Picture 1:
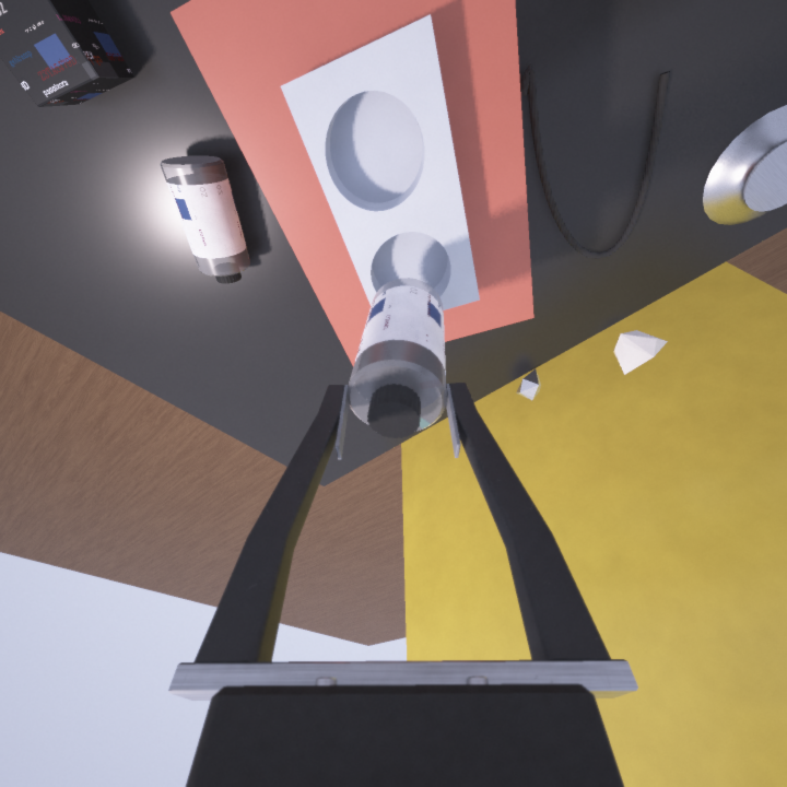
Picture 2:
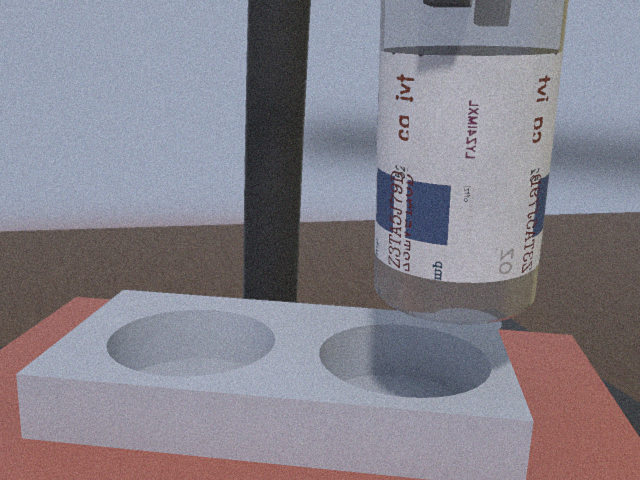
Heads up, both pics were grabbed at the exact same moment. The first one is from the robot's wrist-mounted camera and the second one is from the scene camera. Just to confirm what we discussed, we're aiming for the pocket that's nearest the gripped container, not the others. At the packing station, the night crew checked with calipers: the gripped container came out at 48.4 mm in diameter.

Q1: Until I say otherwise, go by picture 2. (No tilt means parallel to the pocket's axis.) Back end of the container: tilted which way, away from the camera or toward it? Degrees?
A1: Toward the camera, 5.1°

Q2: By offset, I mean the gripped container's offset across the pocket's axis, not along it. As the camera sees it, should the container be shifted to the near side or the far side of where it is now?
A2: the far side

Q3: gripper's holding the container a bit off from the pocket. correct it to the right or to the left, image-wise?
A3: to the left

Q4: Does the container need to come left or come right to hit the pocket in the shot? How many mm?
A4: Left, 13.5 mm

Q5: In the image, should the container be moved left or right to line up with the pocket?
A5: Left
